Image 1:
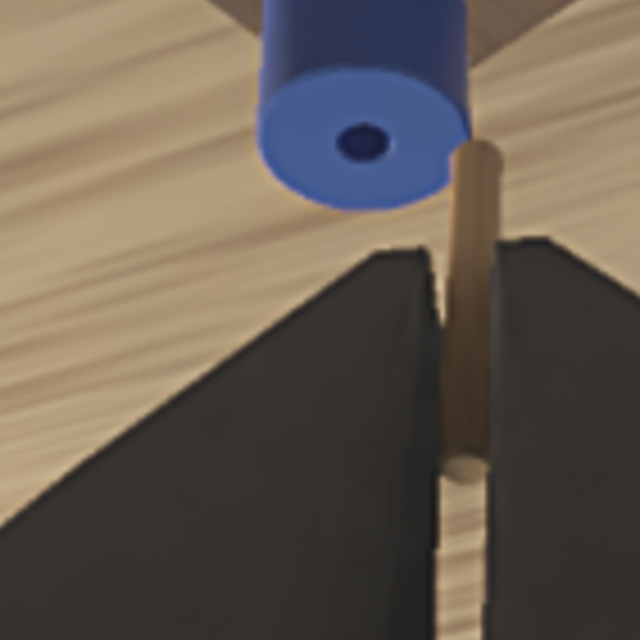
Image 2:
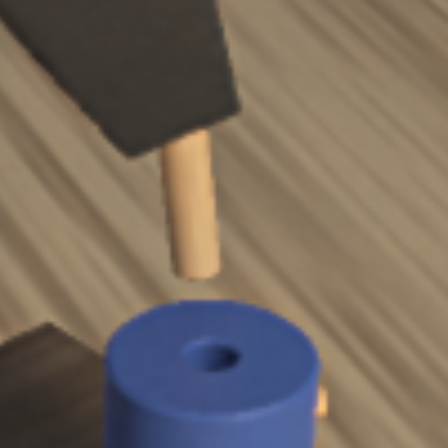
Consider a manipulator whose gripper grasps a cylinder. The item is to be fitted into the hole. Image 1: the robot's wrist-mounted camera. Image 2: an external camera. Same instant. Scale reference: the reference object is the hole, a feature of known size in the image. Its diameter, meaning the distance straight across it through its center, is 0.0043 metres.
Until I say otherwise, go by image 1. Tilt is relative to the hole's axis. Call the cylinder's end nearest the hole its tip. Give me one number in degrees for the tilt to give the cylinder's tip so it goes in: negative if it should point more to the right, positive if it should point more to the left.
+3.4°
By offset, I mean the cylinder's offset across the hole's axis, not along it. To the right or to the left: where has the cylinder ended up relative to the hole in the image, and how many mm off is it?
To the right, 9 mm
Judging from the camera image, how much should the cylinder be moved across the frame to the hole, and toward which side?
9 mm toward the left
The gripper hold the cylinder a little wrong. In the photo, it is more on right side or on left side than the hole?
Right side
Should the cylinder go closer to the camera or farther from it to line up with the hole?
Farther
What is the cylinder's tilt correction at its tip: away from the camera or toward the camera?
The tip needs 7.0° toward the camera.
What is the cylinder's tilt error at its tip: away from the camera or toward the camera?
The tip is off by 7.0° away from the camera.
